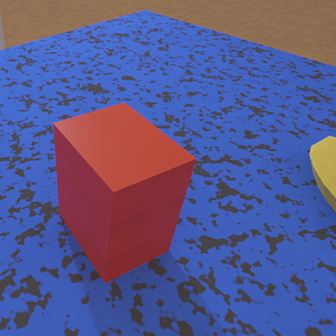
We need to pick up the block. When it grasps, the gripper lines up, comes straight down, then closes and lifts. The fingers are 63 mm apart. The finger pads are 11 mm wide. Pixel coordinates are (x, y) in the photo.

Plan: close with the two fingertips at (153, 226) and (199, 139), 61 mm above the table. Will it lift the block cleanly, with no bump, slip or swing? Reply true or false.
false
